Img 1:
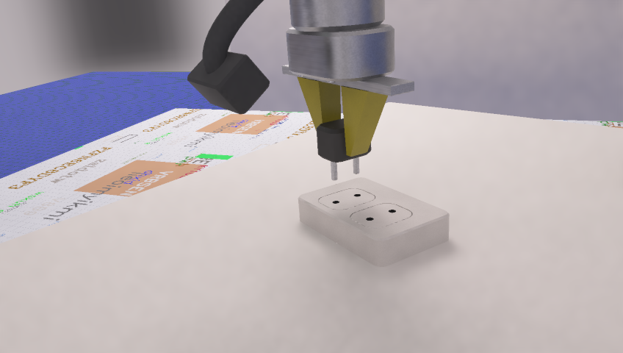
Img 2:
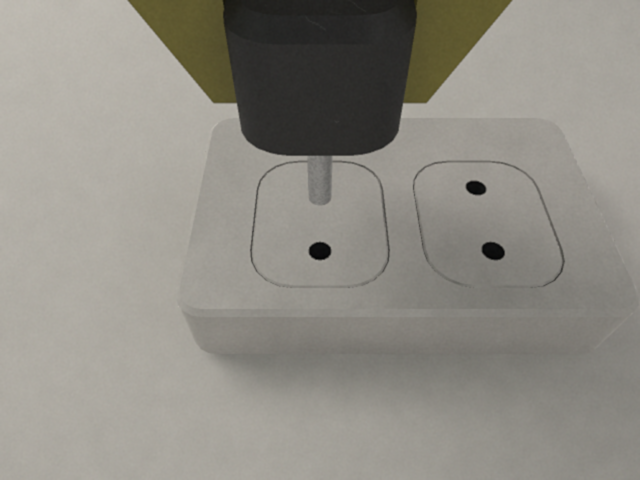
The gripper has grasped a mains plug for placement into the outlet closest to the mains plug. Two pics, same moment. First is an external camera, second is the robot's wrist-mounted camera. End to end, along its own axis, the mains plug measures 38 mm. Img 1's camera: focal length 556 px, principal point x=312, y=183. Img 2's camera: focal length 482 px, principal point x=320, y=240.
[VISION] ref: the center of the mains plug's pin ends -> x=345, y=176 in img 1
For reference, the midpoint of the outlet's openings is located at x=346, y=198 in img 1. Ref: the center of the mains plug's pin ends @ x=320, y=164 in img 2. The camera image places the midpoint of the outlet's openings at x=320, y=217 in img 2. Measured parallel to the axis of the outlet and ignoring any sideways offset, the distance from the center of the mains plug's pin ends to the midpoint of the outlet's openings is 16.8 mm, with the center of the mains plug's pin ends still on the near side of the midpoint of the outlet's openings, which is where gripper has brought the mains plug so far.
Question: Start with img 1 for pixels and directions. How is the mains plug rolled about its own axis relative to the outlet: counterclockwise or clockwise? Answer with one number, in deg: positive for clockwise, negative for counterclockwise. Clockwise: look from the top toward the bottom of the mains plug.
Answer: 0
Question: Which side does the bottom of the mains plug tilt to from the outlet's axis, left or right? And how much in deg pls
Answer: 0 deg
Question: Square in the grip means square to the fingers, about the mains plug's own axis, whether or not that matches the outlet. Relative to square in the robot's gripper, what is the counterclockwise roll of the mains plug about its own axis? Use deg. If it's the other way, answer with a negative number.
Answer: 0
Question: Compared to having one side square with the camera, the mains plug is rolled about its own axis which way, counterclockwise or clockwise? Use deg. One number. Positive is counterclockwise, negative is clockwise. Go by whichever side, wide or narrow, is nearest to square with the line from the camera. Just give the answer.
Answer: +36
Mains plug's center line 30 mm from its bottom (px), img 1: x=343, y=135
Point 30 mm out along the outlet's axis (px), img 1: x=344, y=158
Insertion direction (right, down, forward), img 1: [0.06, 0.93, 0.35]
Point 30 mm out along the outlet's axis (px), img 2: x=320, y=110
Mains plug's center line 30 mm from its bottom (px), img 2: x=320, y=20
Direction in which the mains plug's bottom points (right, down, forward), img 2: [0.00, 0.61, 0.79]
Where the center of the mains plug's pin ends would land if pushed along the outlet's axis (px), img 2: x=320, y=217
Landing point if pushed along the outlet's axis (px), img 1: x=346, y=198
